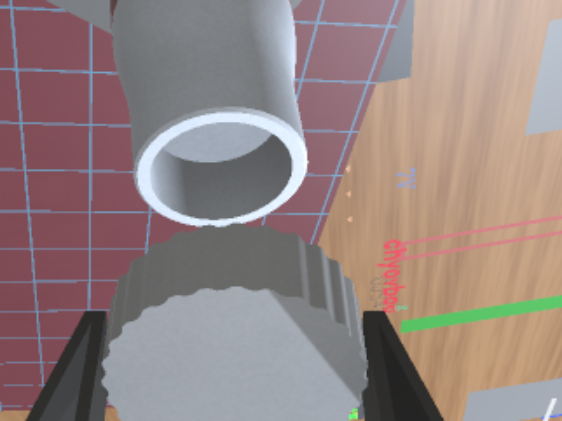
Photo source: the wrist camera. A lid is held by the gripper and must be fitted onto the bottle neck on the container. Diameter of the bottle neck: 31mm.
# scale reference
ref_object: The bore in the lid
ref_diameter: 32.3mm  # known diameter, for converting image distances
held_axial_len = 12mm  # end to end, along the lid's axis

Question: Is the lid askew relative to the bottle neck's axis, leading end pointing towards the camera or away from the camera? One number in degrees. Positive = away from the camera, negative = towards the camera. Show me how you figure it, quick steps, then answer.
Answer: Leading end at (234, 320)
10 mm back along its center line: (234, 370)
If it were straight, that would be at (242, 379)
The difference has a component of 7.6 px towards the camera
At about 3.34 px/mm, that's 7.6 / 3.34 = 2.3 mm
Its tail end leans asin(2.3 / 10) = 13° that way, so its leading end points away from the camera
Answer: +13

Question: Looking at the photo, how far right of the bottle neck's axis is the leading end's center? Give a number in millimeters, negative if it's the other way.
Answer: -0.9

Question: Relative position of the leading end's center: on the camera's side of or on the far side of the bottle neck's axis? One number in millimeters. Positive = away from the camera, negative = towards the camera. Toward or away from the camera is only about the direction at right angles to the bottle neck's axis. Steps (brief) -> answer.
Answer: Leading end at (234, 320), bottle neck at (221, 174)
Gap along the axis ≈ 35.3 mm
Pushed straight on, it lands at (212, 144)
Its miss has a component of 30.5 px towards the camera
Scale that way ≈ 3.97 px/mm
Offset = 30.5 / 3.97 = 7.7 mm
Answer: -7.7

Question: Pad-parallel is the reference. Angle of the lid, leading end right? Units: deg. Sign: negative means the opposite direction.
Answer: 0
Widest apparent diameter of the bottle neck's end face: 168 px
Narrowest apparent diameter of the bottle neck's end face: 113 px
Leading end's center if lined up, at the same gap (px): (243, 345)
